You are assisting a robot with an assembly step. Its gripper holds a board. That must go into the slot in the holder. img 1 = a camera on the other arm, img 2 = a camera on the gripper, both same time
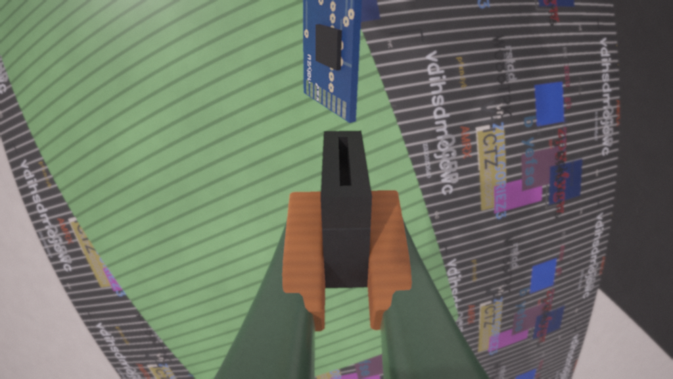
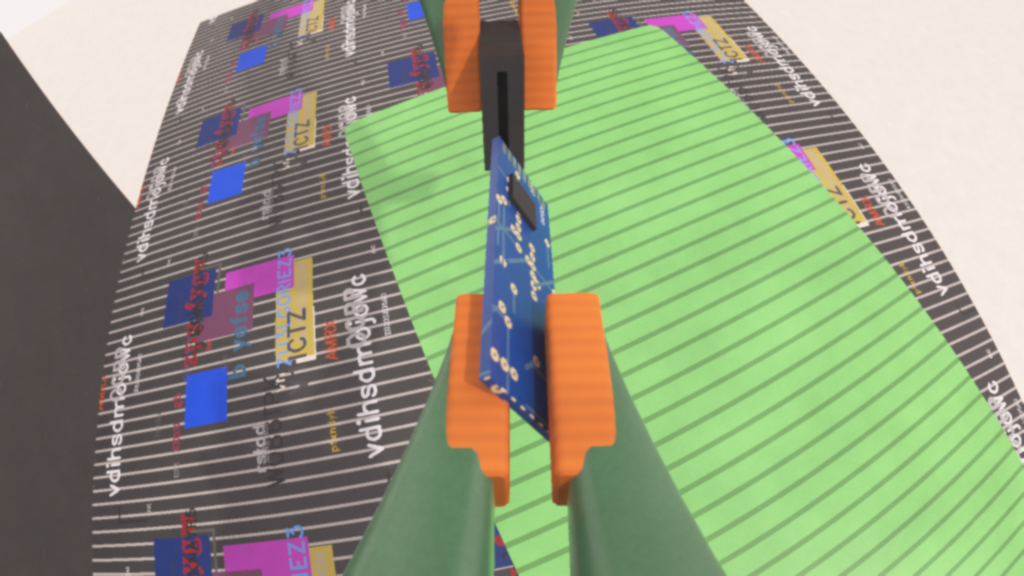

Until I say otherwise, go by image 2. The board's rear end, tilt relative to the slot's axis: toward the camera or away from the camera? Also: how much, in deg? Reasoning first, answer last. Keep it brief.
Tip at (521, 173)
50 mm back along its center line: (525, 364)
If it were straight, that would be at (539, 367)
The difference has a component of 3.8 px toward the camera
At about 4.13 px/mm, that's 3.8 / 4.13 = 0.9 mm
Its rear end leans asin(0.9 / 50) = 1° that way, so its tip points away from the camera
Answer: Toward, 1°
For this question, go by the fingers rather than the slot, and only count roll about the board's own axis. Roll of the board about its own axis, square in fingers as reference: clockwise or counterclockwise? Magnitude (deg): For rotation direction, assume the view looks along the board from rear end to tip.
Counterclockwise, 30°
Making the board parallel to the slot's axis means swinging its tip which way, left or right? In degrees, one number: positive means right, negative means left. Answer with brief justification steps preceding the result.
Tip at (521, 173)
50 mm back along its center line: (525, 364)
If it were straight, that would be at (539, 367)
The difference has a component of 14.4 px left
At about 6.97 px/mm, that's 14.4 / 6.97 = 2.1 mm
Its rear end leans asin(2.1 / 50) = 2° that way, so its tip points right
Answer: -2
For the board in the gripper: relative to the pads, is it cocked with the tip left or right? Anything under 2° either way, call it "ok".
ok
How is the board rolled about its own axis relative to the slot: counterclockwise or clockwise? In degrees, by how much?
Counterclockwise, 30°
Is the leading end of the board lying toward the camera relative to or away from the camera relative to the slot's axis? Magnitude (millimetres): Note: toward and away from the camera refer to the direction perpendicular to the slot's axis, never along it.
Away, 9.7 mm
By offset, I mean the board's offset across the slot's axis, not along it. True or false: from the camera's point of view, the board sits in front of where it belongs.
False
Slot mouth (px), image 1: (344, 158)
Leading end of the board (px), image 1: (327, 106)
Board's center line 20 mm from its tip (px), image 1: (328, 14)
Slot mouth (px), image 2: (503, 116)
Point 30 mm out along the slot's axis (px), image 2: (508, 199)
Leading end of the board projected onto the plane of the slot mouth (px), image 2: (519, 153)
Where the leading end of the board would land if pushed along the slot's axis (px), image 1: (328, 138)
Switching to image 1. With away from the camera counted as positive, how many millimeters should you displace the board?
-9.6 mm
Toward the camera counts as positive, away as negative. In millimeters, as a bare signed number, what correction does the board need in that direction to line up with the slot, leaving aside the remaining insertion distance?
9.6
